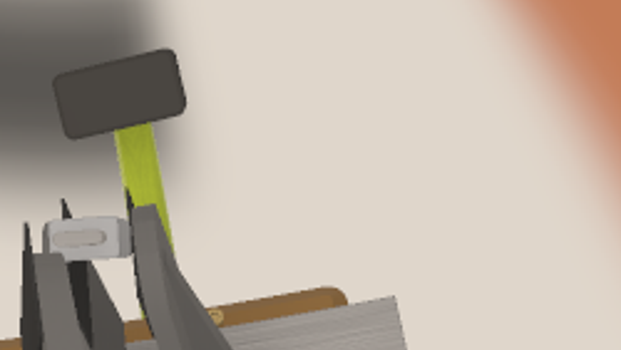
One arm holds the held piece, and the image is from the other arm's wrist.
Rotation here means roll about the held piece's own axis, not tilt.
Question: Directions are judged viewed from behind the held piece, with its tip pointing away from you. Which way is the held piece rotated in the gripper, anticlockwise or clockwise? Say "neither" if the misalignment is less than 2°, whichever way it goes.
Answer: anticlockwise
